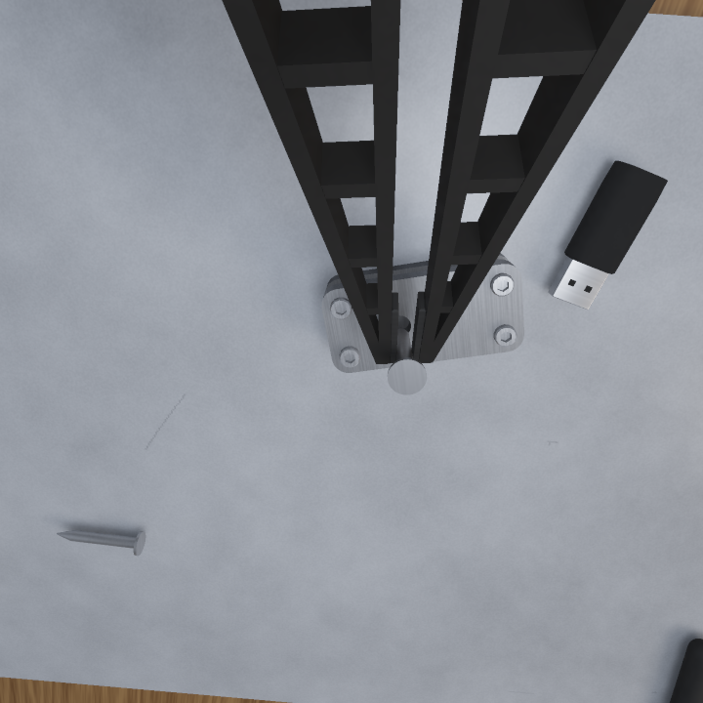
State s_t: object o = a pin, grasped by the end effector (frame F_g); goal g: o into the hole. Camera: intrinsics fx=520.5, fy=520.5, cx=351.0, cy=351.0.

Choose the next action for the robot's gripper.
It's lined up and straight, so guide it straight in.
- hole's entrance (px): x=399, y=326
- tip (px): x=400, y=328
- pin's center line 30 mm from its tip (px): x=406, y=372
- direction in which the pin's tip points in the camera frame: [0.04, -0.39, 0.92]
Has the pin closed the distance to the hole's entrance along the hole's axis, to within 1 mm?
yes
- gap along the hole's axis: 0.2 mm
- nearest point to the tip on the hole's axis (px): x=399, y=326
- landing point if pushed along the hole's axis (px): x=400, y=328
